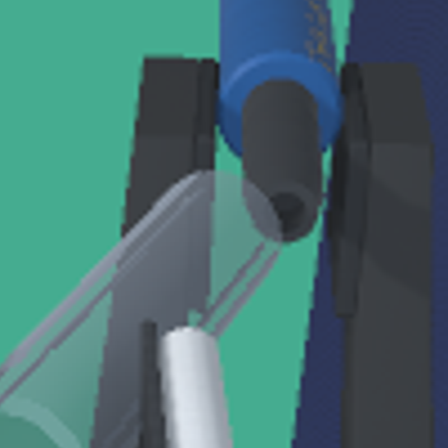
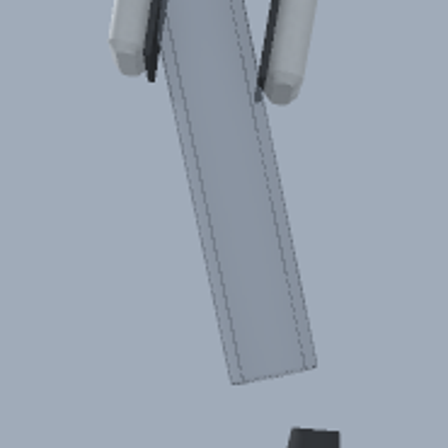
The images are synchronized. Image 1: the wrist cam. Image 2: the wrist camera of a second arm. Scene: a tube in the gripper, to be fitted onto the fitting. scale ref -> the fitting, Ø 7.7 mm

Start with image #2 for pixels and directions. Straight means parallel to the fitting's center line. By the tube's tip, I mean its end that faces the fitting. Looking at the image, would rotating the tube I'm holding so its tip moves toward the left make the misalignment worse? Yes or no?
No
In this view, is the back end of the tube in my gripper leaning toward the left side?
Yes
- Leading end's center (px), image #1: (220, 231)
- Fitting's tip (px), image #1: (284, 212)
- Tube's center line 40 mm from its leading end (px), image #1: (46, 431)
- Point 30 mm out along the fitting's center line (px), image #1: (292, 365)
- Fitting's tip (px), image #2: (315, 429)
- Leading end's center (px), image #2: (274, 376)
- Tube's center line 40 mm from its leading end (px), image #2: (207, 51)
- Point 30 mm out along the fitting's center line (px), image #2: (339, 183)
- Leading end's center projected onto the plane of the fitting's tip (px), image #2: (269, 425)
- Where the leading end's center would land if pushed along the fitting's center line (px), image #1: (220, 204)
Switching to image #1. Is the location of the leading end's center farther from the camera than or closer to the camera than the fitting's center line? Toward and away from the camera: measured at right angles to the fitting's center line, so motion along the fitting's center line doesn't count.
Closer
